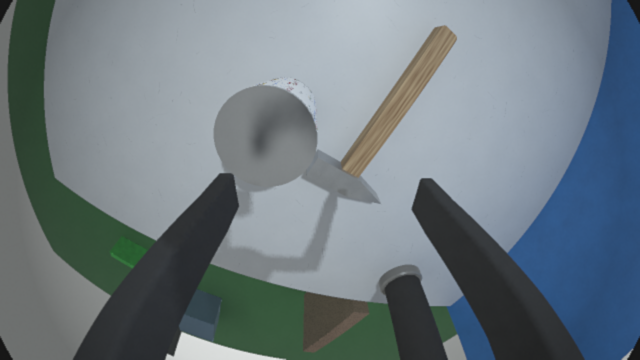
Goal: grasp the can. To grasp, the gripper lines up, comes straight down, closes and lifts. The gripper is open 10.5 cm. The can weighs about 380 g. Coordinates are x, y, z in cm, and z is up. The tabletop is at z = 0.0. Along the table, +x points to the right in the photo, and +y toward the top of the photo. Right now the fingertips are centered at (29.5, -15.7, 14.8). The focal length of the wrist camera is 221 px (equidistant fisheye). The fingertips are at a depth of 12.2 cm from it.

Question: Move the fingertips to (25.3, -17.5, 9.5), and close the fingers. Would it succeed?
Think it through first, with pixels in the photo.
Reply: Open fingertips: (213, 176) and (337, 179)
Their height above the table: 9.5 cm
Way in: clear.
The fingers overlap it by 1.5 cm from their tips.
They meet a corner or a slope.
That's too steep for friction to hold.
Answer: No
